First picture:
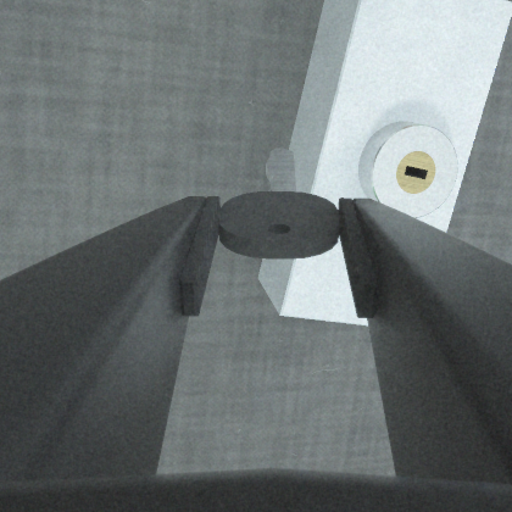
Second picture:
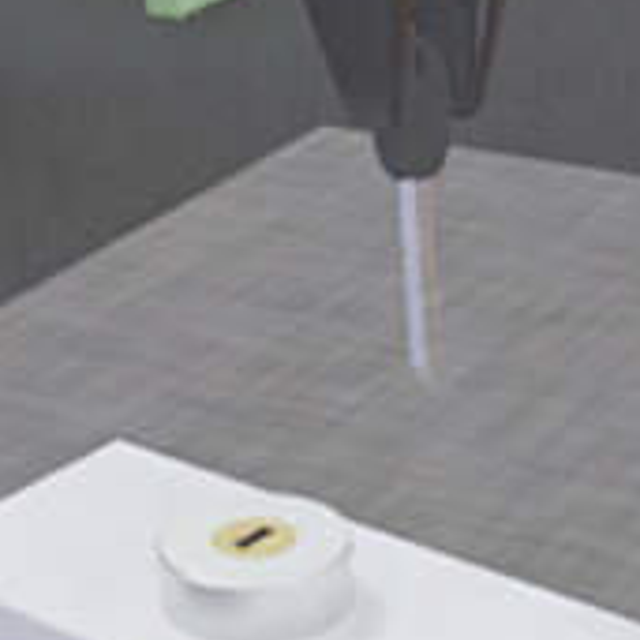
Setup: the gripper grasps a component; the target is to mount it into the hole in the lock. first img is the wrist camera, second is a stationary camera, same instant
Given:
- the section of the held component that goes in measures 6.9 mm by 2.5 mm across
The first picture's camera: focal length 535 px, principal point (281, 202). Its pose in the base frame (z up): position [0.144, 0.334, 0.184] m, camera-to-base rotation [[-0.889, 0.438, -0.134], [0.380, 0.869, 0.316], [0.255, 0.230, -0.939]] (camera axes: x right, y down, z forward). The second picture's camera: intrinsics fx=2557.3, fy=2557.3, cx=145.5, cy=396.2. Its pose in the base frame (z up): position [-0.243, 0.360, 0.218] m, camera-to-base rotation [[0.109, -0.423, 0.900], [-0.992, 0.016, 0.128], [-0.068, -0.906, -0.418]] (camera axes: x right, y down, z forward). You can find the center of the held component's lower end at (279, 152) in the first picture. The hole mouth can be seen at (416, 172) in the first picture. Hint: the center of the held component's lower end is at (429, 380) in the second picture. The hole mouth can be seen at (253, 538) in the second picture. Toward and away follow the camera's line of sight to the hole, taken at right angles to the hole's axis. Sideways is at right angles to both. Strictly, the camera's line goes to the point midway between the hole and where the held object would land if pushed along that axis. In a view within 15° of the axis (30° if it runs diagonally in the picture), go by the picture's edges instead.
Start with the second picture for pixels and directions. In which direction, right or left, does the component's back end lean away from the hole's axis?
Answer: left

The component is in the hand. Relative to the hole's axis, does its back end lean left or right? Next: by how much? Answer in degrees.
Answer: 2 degrees left

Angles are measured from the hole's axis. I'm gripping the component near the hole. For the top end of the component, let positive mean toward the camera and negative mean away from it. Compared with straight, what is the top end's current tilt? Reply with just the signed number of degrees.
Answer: -17

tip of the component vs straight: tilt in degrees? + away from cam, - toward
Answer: -17°

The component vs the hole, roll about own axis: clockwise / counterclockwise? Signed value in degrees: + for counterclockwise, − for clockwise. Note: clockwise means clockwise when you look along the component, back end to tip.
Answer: 14

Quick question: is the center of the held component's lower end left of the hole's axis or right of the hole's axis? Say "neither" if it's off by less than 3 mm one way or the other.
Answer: right

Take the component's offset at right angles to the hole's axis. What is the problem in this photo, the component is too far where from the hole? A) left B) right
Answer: B

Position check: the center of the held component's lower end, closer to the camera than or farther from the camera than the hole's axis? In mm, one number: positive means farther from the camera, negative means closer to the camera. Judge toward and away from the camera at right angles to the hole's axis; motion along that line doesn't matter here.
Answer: 35.3

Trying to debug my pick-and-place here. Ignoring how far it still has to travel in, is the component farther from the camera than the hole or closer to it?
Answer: Farther
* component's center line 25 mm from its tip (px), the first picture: (279, 188)
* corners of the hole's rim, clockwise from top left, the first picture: (406, 165), (428, 170), (425, 179), (404, 174)
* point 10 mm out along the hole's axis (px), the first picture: (433, 178)
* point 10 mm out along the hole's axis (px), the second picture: (250, 476)
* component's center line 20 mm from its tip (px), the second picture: (420, 252)
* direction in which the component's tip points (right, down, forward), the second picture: [0.08, 0.99, 0.13]
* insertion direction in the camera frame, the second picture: [0.07, 0.91, 0.42]
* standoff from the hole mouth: 7.8 mm
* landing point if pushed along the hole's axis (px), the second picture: (430, 425)
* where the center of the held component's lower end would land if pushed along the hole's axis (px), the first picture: (272, 148)
